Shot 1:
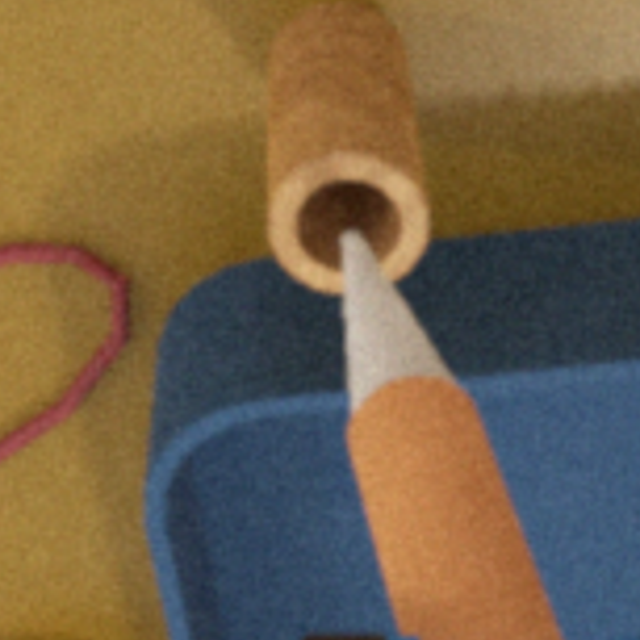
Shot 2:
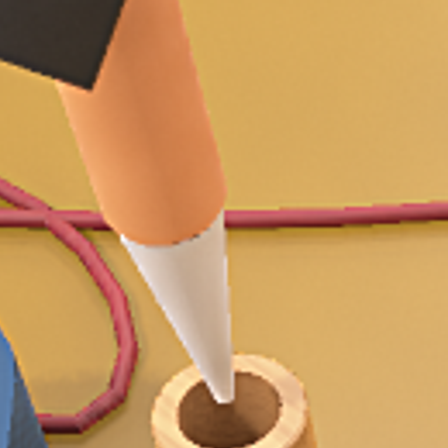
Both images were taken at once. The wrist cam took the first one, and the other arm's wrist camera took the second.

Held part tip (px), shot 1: [351, 240]
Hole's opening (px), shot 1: [348, 226]
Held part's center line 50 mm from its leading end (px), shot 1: [444, 528]
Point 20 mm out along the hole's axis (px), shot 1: [354, 327]
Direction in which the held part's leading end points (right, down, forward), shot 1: [-0.21, -0.57, 0.79]
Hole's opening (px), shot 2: [229, 410]
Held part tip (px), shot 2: [224, 395]
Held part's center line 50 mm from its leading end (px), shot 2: [132, 92]
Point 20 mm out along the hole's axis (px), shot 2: [198, 287]
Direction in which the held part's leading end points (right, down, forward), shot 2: [0.00, 0.49, 0.87]
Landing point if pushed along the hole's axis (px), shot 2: [229, 412]
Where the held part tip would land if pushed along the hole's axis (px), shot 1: [351, 226]
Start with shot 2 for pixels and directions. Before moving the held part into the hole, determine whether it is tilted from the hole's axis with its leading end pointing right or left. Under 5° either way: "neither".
neither
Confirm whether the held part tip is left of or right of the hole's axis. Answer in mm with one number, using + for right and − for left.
-0.1
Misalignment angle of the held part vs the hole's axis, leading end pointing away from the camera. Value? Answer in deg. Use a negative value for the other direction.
7
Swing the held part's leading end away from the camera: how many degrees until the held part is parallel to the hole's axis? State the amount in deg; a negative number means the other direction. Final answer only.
-7
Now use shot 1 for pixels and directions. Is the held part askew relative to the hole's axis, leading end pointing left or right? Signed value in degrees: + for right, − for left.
-7
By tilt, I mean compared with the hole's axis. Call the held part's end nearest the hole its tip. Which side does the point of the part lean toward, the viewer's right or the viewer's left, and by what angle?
The viewer's left, 7°
